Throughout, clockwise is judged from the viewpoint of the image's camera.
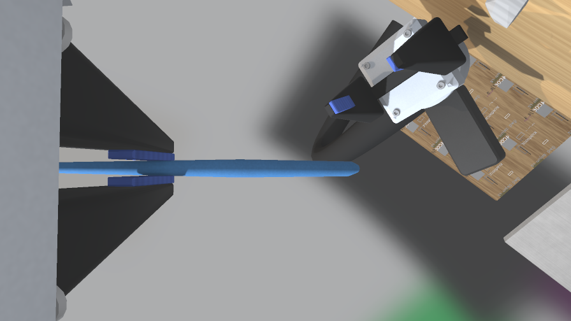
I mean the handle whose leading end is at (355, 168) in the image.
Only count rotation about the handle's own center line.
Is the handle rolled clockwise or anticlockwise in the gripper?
anticlockwise
